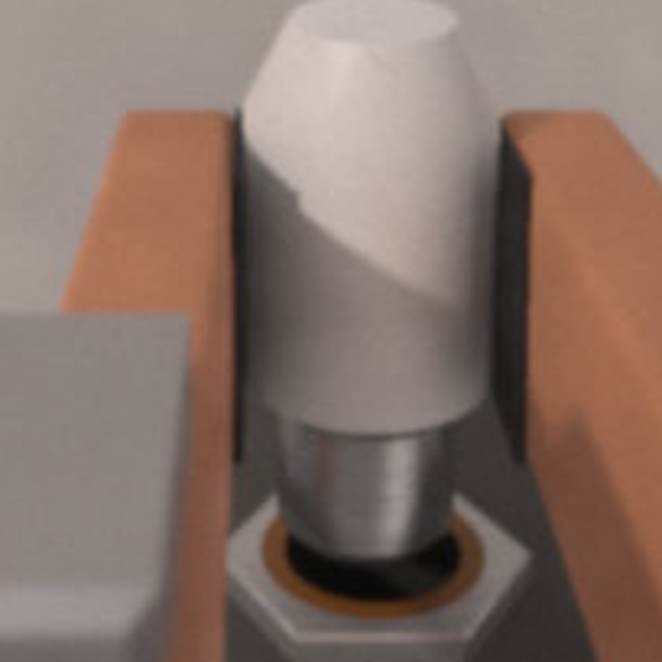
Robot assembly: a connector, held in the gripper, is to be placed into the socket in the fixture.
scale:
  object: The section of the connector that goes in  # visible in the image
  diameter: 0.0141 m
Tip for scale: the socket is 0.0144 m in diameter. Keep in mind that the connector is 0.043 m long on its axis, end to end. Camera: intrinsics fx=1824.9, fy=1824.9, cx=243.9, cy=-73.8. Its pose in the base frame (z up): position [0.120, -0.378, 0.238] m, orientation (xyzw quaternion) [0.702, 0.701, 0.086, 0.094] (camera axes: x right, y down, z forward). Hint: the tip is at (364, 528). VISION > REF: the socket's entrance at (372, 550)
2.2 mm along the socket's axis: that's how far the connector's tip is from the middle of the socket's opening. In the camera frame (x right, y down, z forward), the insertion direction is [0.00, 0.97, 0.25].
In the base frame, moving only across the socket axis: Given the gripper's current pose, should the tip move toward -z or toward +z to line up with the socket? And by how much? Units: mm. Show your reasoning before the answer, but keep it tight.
Move to the right ≈ 0.7 mm, along [0.00, 1.00, 0.07]
Move away from the viewer ≈ 0.4 mm, along [0.00, 0.07, -1.00]
z: 0.7 × 0.07 + 0.4 × -1.0 = -0.4 mm
=> -z, 0.4 mm

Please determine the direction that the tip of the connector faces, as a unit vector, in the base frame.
[1.00, 0.00, 0.00]

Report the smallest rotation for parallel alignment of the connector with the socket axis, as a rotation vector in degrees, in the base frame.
[0, 0, 0]

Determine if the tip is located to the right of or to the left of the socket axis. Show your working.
Tip at (364, 528), socket at (372, 550)
Gap along the axis ≈ 2.2 mm
Pushed straight in, it lands at (364, 552)
Its miss has a component of 8.3 px to the left
Scale that way ≈ 12.48 px/mm
Offset = 8.3 / 12.48 = 0.7 mm
=> left

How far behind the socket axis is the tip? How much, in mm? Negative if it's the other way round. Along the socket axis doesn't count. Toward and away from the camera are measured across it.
-0.4

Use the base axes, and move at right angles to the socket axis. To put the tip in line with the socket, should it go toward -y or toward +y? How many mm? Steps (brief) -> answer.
Move to the right ≈ 0.7 mm, along [0.00, 1.00, 0.07]
Move away from the viewer ≈ 0.4 mm, along [0.00, 0.07, -1.00]
y: 0.7 × 1.0 + 0.4 × 0.07 = 0.7 mm
=> +y, 0.7 mm

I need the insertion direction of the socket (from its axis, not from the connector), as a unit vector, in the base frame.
[1.00, 0.00, 0.00]
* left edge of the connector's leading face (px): (303, 526)
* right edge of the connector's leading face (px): (426, 531)
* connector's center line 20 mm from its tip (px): (368, 299)
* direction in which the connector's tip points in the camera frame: [0.00, 0.97, 0.25]
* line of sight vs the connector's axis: 57°
